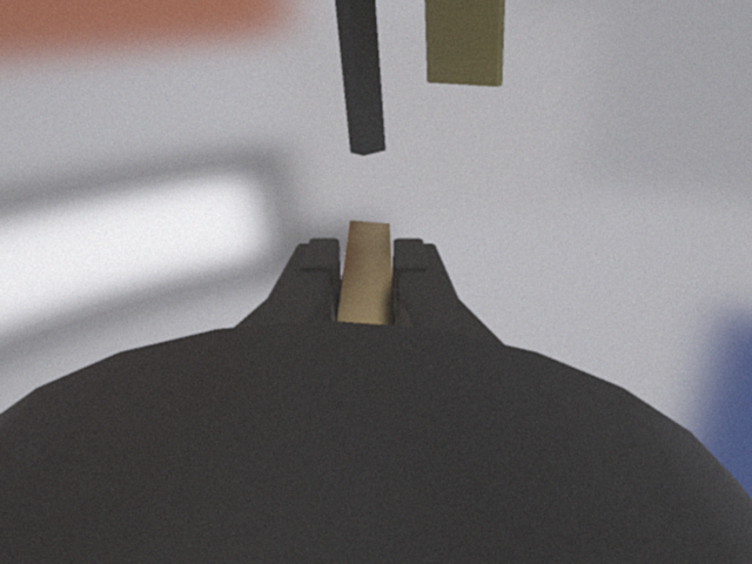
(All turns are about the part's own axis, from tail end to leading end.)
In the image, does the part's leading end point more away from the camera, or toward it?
Away
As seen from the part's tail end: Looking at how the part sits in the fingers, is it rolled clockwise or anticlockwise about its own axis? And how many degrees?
5 deg clockwise
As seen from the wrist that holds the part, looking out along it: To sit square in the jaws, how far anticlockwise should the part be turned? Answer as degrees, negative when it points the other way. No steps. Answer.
+5
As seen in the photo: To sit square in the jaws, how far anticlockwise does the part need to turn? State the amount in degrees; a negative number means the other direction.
+5
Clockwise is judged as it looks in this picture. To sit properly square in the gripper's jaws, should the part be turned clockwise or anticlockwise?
Anticlockwise
